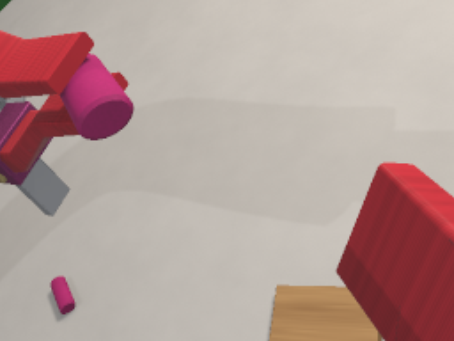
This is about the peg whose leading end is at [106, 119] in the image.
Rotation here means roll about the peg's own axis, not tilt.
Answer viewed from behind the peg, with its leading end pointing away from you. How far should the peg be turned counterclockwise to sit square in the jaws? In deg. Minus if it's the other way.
-11
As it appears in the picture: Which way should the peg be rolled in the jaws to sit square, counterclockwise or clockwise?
Counterclockwise
